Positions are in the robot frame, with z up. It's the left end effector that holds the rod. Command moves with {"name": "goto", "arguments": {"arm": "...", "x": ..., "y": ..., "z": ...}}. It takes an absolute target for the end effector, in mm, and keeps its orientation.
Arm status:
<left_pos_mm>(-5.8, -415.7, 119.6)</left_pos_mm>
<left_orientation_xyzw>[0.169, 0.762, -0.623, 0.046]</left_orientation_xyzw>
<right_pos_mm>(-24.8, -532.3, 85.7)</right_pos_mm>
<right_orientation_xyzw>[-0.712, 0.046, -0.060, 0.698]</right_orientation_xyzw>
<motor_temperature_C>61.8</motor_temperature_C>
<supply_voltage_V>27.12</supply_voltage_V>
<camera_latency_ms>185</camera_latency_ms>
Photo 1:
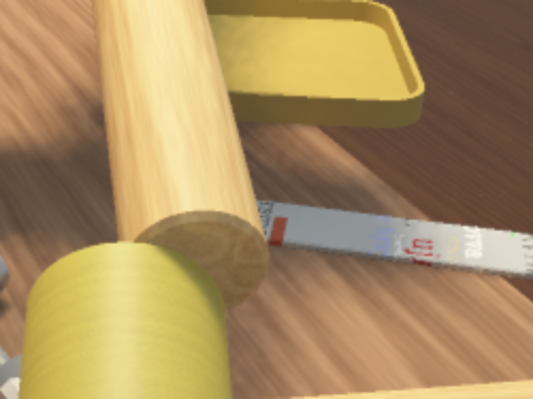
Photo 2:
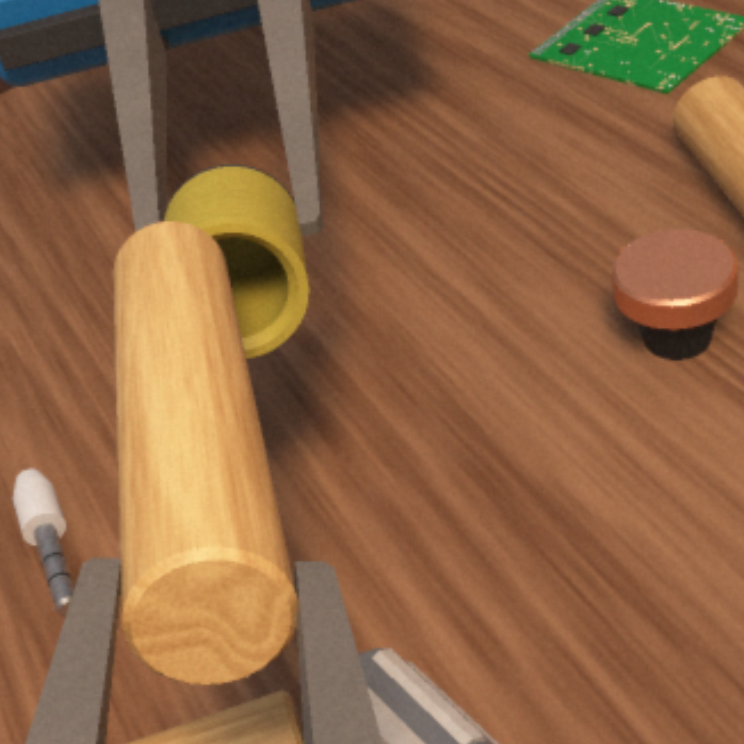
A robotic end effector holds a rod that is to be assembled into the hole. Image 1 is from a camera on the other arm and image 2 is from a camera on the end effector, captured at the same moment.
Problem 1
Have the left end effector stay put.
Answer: {"name": "goto", "arguments": {"arm": "left", "x": -5.8, "y": -415.7, "z": 119.6}}
